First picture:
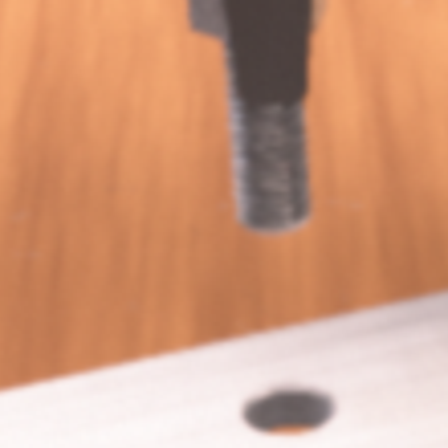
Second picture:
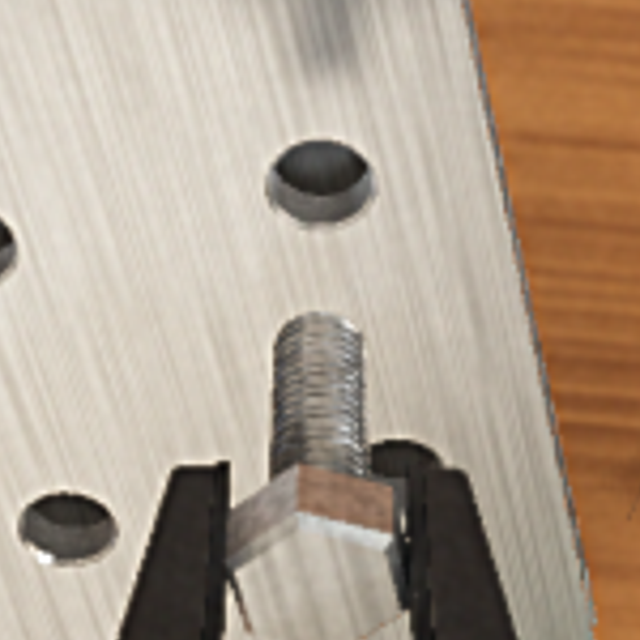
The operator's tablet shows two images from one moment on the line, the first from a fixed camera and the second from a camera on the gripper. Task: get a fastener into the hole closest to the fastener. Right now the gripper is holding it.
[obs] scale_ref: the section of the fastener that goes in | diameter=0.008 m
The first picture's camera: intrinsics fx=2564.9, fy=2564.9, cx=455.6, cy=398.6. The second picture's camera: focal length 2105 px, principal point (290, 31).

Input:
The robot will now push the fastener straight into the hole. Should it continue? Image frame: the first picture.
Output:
Yes. It's lined up and straight, so slide it straight in.
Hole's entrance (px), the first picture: (288, 409)
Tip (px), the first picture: (274, 217)
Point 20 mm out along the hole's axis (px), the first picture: (276, 247)
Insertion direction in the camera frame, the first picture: [0.03, 0.84, 0.54]
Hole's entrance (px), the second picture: (320, 186)
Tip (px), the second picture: (319, 346)
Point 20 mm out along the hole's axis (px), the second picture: (320, 319)
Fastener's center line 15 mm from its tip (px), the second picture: (319, 469)
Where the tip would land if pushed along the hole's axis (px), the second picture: (320, 186)
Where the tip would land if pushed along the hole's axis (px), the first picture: (288, 409)
